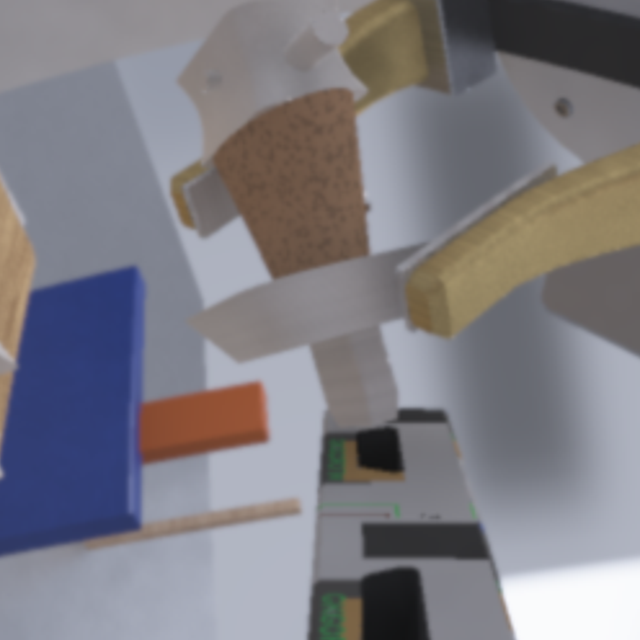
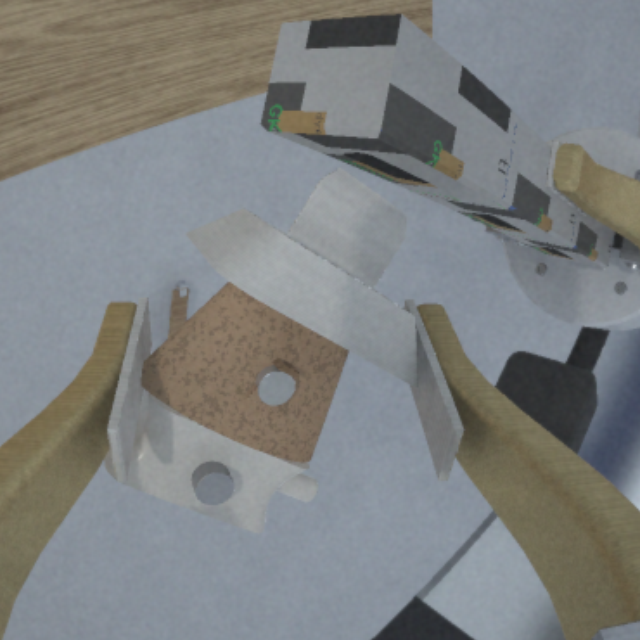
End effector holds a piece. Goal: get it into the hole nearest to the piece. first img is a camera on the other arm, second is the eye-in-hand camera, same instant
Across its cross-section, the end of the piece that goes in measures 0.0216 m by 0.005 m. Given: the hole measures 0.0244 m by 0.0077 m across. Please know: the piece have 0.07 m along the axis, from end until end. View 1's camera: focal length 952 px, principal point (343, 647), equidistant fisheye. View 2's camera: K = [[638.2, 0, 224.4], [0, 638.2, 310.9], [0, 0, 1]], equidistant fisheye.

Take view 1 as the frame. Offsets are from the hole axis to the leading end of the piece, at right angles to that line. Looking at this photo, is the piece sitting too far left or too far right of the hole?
It's sitting too far left.
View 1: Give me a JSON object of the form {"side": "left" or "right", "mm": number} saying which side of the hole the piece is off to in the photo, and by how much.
{"side": "left", "mm": 2.5}
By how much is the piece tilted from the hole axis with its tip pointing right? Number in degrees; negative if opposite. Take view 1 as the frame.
16
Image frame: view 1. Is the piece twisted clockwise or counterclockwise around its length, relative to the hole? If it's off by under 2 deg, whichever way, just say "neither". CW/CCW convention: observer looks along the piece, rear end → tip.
counterclockwise
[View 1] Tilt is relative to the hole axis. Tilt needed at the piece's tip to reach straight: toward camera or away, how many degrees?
Away, 12°
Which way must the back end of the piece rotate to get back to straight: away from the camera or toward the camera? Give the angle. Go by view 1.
Toward the camera, 12°
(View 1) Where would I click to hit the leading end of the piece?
(364, 422)
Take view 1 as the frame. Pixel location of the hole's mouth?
(379, 448)
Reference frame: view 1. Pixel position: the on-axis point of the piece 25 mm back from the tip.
(324, 282)
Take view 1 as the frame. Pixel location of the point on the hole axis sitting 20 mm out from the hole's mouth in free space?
(380, 335)
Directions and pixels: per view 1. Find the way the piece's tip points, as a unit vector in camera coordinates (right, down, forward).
[0.27, 0.91, 0.32]
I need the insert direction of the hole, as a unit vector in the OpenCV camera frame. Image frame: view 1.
[0.00, 0.85, 0.52]
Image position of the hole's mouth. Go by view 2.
(385, 168)
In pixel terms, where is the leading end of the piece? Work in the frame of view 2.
(370, 190)
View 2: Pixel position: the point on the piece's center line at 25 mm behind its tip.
(301, 301)
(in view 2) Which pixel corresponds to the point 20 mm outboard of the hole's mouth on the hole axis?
(364, 271)
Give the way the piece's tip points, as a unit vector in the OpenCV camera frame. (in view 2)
[0.52, -0.84, -0.17]
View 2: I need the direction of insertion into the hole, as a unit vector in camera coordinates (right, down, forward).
[0.20, -0.97, -0.12]
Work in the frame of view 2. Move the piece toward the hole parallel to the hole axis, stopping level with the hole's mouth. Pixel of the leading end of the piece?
(375, 166)
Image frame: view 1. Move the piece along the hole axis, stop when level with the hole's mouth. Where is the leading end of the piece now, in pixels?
(364, 448)
